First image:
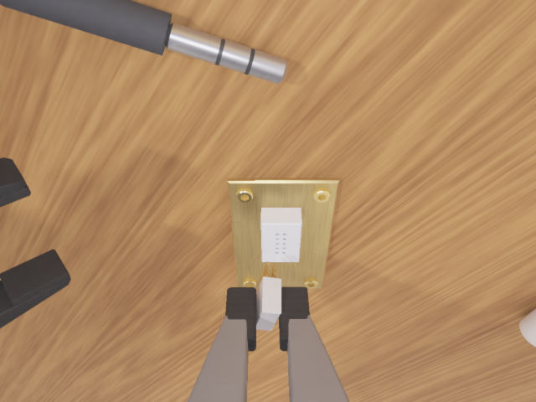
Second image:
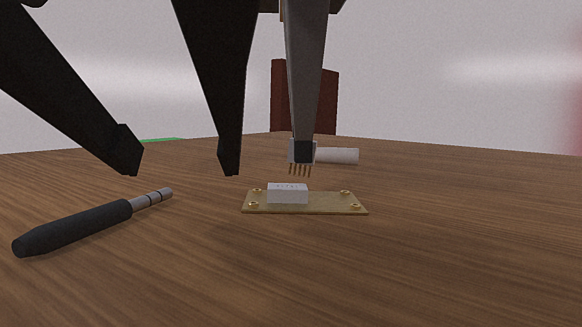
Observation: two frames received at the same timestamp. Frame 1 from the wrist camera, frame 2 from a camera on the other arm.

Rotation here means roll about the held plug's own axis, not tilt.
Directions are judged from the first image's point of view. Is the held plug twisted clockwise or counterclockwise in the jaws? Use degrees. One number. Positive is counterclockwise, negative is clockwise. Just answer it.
-12
